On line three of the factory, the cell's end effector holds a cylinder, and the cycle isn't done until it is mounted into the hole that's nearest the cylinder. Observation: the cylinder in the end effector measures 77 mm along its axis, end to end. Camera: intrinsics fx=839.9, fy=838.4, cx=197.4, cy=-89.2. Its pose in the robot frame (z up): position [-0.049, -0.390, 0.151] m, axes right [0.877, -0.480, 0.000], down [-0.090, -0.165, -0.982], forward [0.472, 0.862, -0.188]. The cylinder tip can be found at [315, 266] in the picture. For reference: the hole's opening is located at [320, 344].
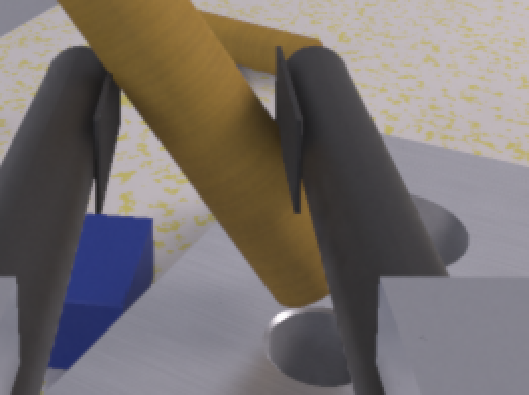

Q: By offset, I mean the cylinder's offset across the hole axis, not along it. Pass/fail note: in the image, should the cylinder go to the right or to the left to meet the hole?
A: To the right
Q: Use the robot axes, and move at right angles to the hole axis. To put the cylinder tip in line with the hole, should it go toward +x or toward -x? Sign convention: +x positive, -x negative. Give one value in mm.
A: -2.8
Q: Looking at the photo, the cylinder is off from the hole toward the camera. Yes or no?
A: No
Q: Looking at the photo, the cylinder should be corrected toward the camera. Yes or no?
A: Yes
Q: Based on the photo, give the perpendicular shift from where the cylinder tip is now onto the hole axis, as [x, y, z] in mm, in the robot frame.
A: [-2.8, -5.9, 0.0]
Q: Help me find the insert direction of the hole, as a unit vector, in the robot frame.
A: [0.00, 0.00, -1.00]
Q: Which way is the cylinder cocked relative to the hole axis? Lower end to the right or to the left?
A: right
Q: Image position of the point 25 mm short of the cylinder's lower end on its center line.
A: [242, 165]
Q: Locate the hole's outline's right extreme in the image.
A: [374, 350]
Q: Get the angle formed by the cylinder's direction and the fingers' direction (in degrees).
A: 90°
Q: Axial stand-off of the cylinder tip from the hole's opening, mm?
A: 11.5 mm
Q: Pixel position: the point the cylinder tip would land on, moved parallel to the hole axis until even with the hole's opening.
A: [313, 320]
